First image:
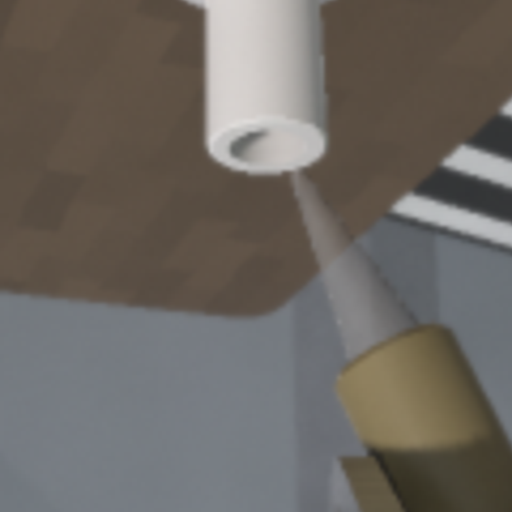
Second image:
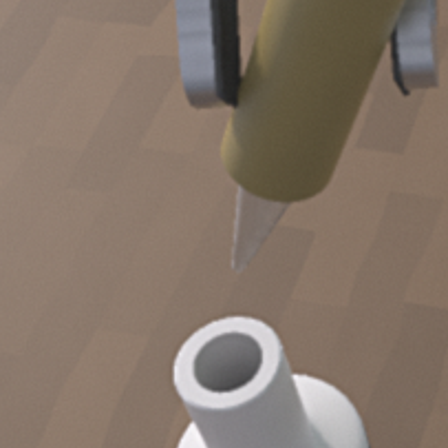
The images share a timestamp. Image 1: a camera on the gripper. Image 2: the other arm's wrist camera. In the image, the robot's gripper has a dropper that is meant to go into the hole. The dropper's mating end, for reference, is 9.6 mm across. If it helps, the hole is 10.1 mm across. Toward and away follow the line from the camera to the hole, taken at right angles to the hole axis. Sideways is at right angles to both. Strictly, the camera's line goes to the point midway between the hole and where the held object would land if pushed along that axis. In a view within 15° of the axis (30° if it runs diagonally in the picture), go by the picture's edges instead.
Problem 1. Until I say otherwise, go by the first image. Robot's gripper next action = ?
Tilt the dropper's tail end 24 degrees left, pivoting on its leading end. Shift the dropper 3.5 mm left and 10.3 mm farther from the camera. Then slide it straight in.
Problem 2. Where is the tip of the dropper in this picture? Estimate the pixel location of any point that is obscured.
[296, 172]
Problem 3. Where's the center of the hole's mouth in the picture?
[268, 148]
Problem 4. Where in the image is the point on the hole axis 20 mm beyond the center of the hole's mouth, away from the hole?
[272, 292]
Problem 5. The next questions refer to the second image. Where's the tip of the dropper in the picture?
[238, 266]
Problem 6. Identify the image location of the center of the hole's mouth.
[227, 362]
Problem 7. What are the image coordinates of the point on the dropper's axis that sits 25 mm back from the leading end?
[277, 161]
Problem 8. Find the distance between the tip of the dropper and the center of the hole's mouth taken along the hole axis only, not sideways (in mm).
8.5
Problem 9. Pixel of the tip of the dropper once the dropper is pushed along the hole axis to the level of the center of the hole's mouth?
[250, 299]
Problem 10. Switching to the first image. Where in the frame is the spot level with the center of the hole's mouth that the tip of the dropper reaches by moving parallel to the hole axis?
[294, 110]
